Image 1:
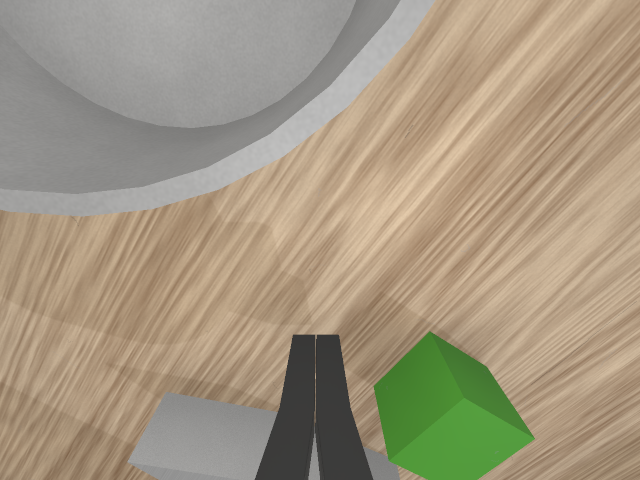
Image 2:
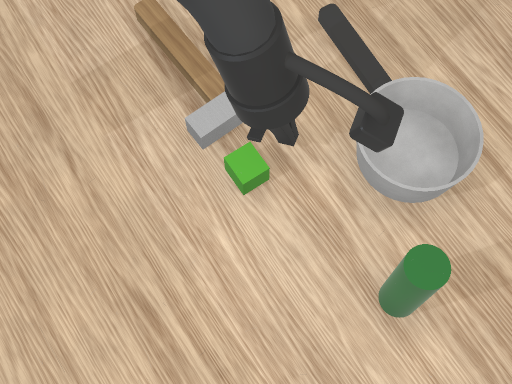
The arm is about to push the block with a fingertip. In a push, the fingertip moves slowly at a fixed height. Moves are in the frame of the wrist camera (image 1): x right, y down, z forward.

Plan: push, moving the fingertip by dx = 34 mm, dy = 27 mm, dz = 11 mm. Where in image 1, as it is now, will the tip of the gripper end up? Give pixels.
(406, 411)

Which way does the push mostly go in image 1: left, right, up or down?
right

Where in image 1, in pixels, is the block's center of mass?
(443, 408)

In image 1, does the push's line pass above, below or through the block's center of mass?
Below it

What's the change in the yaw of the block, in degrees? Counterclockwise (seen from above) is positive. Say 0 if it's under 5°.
38

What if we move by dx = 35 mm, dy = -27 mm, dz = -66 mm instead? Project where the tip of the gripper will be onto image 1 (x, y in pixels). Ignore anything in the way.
(583, 321)

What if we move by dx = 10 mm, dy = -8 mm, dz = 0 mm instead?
(345, 326)

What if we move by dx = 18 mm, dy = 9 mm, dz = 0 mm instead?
(369, 375)

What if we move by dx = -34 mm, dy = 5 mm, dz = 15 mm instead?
(231, 349)

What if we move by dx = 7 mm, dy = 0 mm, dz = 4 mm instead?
(335, 345)
